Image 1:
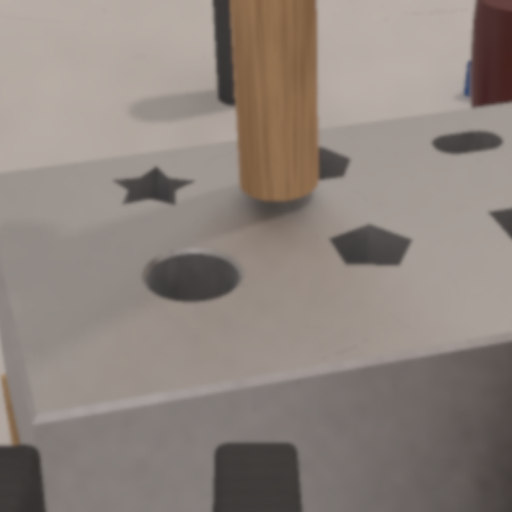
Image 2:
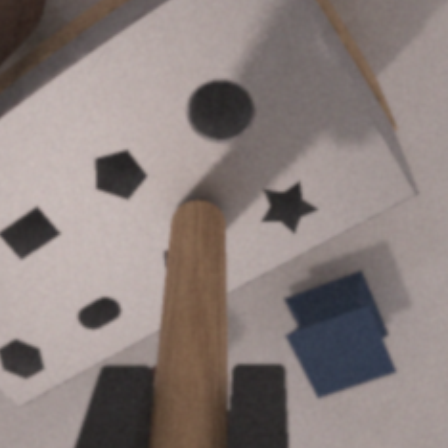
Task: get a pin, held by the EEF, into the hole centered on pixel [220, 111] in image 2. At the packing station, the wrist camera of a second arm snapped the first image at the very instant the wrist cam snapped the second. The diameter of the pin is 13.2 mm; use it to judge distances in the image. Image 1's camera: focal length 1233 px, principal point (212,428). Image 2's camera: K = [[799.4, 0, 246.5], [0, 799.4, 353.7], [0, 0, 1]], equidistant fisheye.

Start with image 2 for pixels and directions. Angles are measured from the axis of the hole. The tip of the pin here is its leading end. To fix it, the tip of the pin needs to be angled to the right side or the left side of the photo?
It needs to be angled to the right side.
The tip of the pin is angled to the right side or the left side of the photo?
It is angled to the left side.
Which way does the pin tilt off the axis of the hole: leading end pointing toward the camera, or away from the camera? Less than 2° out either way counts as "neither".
neither
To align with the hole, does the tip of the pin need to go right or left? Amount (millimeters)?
Right, 1.5 mm
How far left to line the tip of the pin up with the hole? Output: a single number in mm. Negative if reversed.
-1.5
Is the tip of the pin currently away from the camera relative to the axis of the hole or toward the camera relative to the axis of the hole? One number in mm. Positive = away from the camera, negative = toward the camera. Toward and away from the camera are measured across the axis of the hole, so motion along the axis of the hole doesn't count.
28.5
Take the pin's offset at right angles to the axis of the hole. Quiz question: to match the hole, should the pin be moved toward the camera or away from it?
Toward it
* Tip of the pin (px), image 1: (278,182)
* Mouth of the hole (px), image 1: (192,274)
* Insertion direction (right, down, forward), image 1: [0.02, 0.77, 0.63]
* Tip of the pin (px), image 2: (198,224)
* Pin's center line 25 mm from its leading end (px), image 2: (195,281)
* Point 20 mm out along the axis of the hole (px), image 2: (216,145)
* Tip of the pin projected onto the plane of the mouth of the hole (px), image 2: (198,220)
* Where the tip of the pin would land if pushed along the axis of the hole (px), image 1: (278,193)
